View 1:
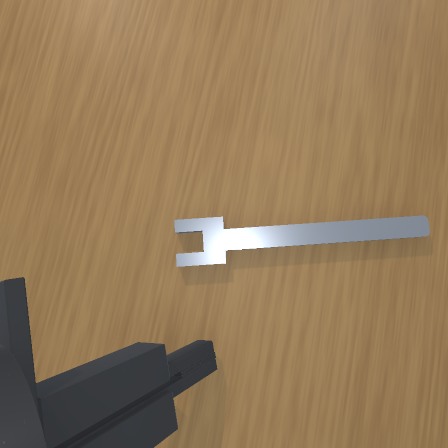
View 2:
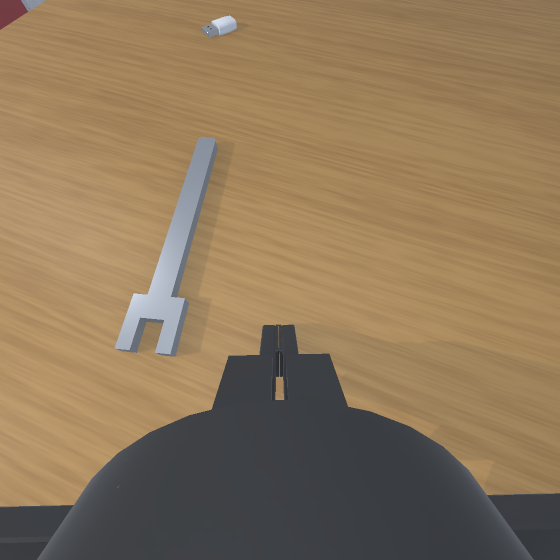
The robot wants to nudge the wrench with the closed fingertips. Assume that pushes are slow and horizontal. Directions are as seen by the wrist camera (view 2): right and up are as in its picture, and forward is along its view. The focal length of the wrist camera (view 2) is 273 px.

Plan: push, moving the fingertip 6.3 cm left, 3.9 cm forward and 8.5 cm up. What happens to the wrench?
It slides, and turns counterclockwise by about 15° (seen from above).

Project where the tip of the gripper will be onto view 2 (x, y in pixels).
(185, 197)

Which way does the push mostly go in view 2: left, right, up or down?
up

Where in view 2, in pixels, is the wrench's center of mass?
(180, 236)
